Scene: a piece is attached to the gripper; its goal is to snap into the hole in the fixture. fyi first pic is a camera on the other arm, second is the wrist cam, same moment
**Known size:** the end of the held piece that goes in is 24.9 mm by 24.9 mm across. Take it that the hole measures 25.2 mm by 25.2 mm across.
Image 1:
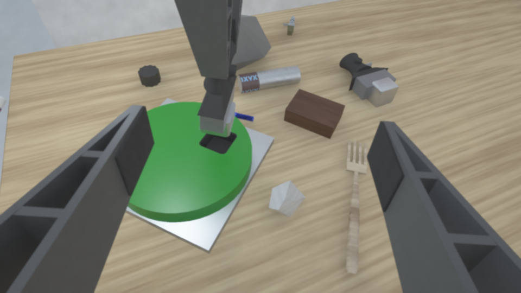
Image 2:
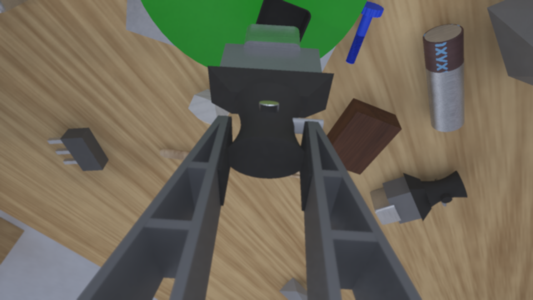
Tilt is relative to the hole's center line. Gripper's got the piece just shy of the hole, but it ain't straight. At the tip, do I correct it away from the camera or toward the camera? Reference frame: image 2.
Away
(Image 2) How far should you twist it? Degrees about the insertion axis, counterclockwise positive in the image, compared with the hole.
-17
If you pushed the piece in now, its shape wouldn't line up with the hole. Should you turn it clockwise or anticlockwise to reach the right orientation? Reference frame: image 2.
Turn it clockwise.
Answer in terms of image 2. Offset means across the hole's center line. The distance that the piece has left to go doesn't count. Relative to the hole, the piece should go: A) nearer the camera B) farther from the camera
A
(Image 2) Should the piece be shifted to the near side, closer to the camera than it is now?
Yes
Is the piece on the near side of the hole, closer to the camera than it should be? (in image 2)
No
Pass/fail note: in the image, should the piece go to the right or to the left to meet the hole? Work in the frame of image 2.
To the right
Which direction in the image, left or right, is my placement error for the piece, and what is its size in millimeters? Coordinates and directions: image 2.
Left, 4.0 mm
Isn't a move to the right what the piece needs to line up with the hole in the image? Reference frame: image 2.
Yes
